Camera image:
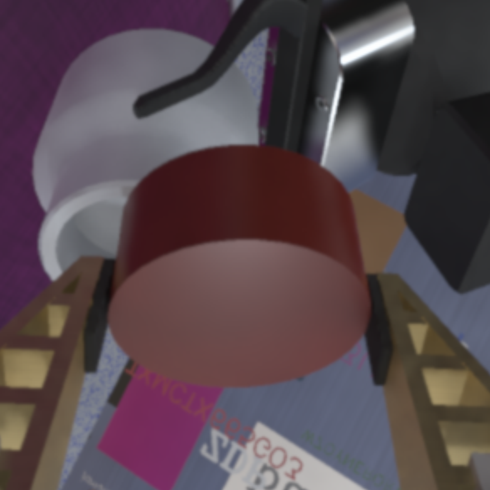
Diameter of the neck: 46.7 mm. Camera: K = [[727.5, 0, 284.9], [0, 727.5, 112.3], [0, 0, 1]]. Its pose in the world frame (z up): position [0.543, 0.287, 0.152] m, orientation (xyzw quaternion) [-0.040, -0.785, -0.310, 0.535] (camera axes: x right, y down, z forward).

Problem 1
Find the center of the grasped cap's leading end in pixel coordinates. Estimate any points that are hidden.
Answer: x=239, y=226
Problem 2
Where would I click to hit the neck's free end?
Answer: x=135, y=256
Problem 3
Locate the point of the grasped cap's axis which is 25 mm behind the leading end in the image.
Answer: x=241, y=322
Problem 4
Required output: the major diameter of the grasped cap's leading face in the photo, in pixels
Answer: 233 px
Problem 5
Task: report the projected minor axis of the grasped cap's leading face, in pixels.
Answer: 150 px
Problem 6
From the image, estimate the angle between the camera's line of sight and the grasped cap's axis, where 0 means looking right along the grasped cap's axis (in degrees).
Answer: 50 degrees
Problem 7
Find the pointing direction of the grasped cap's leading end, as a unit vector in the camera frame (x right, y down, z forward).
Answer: [-0.06, -0.66, 0.75]
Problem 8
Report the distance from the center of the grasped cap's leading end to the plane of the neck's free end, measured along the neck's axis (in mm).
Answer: 6 mm
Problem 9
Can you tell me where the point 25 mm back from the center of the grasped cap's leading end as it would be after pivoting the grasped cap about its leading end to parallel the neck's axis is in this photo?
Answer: x=239, y=312
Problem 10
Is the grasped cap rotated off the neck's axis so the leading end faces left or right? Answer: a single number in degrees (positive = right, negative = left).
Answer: -2
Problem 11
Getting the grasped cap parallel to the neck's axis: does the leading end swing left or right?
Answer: Right
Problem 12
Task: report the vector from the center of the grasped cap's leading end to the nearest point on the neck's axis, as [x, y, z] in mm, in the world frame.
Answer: [10.4, 20.4, -18.5]
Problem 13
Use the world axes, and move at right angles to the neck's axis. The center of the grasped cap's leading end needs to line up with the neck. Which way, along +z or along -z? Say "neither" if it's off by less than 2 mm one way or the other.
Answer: -z
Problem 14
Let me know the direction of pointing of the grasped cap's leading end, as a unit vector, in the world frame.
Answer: [-0.84, -0.12, -0.52]
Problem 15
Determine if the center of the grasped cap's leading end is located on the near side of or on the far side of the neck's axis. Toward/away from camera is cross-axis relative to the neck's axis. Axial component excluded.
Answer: Near side
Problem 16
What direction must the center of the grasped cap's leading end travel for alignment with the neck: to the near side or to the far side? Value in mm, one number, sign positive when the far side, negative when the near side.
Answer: 17
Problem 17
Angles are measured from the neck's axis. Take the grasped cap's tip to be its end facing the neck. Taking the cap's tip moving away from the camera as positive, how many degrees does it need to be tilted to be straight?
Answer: 7°
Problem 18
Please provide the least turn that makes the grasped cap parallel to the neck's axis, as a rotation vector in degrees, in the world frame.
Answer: [3, 3, -6]
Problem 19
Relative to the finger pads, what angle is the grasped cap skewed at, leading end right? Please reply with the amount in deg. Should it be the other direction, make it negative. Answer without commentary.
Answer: -3
